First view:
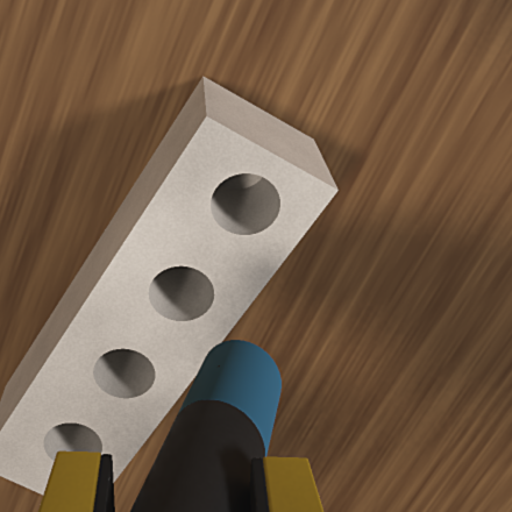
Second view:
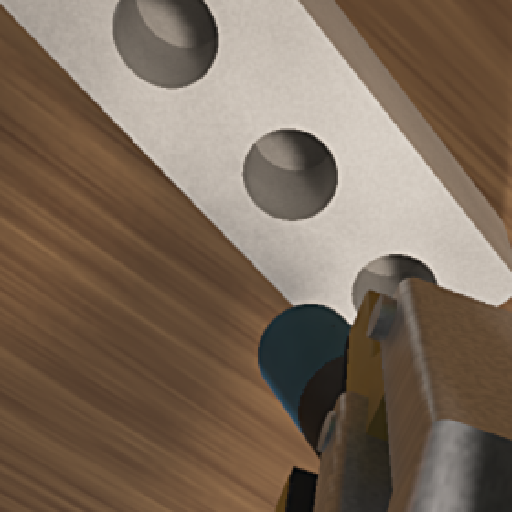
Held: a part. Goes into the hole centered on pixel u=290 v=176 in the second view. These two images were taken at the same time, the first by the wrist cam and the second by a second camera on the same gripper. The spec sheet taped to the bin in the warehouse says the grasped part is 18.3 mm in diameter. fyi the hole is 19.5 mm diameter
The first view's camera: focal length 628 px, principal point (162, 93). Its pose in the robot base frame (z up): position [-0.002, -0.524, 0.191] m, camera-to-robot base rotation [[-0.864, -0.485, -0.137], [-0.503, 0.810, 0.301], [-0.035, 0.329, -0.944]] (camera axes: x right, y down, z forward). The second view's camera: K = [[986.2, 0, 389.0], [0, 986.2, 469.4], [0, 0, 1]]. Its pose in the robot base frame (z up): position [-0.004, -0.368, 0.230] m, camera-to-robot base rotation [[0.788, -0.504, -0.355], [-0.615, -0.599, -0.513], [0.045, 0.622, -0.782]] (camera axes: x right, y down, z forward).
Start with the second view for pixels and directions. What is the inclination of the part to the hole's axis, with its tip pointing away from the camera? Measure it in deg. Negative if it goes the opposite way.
12

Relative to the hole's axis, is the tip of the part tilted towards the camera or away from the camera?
Away

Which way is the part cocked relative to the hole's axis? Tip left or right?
Left

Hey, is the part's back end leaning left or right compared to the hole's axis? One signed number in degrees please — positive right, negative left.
18

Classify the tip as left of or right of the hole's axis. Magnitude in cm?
0.49 cm right

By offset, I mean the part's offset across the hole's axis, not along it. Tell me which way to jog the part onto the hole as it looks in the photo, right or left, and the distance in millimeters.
Left, 4.9 millimeters

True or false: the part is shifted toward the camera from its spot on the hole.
False
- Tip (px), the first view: (241, 378)
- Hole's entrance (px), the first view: (181, 294)
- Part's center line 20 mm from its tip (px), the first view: (223, 429)
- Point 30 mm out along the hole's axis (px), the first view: (180, 369)
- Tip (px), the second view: (305, 351)
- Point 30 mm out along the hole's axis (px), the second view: (285, 241)
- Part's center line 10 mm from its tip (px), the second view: (323, 371)
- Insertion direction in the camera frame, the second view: [-0.05, -0.62, 0.78]
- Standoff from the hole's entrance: 4.16 cm
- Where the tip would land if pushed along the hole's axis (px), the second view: (310, 248)
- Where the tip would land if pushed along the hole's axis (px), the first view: (229, 269)

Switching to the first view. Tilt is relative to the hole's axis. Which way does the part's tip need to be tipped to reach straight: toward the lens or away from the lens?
Toward the lens, by 15°.

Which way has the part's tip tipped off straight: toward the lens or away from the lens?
Away from the lens, by 15°.
